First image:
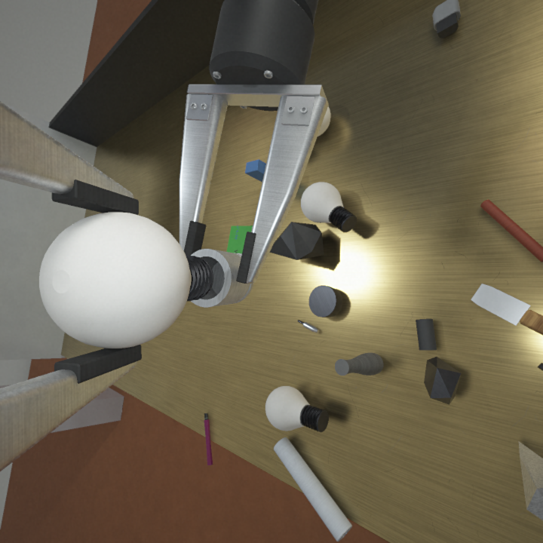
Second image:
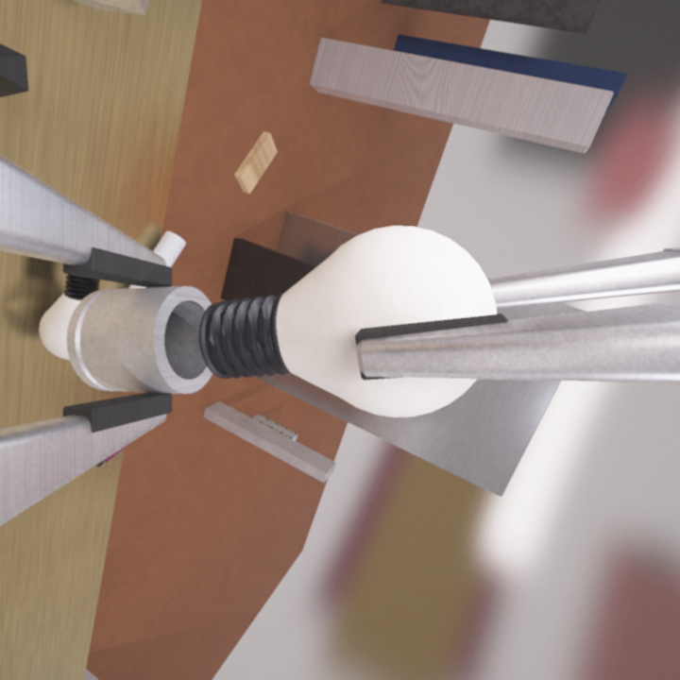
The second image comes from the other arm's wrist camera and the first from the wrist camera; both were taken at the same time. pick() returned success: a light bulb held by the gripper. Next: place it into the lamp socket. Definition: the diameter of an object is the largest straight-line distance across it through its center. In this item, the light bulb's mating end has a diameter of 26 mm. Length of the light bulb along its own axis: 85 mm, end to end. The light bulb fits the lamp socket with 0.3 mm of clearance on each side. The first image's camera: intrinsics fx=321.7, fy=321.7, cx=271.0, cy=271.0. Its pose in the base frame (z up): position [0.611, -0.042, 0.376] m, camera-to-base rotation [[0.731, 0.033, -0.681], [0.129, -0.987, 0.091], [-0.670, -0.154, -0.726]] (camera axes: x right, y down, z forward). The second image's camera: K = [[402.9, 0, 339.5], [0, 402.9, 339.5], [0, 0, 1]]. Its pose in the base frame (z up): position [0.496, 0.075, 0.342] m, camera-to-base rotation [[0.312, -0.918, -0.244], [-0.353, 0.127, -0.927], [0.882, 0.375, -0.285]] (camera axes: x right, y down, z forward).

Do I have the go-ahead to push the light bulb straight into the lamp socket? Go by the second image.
No. Tilt the light bulb's rear end 5.3° down in the image, pivoting on its leading end. Then push it straight in.
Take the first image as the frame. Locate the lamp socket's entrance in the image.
x=205, y=277
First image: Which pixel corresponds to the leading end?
x=194, y=277
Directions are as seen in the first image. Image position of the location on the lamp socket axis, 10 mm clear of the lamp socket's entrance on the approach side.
x=195, y=277
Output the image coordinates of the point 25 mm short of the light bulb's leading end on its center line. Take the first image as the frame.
x=169, y=278
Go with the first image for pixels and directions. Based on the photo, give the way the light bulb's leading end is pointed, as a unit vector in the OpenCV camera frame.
[0.28, 0.00, 0.96]
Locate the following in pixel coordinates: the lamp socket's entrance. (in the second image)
x=191, y=340
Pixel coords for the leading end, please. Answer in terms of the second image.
x=220, y=340
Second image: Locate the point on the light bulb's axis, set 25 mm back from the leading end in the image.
x=290, y=333
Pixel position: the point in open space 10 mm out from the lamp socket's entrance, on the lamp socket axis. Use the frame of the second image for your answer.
x=217, y=340
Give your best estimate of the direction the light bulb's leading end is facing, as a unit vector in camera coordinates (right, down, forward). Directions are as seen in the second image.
[-0.96, 0.09, 0.25]
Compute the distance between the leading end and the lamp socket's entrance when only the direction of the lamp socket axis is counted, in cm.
1.1
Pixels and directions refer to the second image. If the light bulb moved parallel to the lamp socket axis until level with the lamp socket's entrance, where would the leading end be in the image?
x=191, y=340
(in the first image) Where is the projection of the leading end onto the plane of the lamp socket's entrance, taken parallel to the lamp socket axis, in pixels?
x=205, y=278
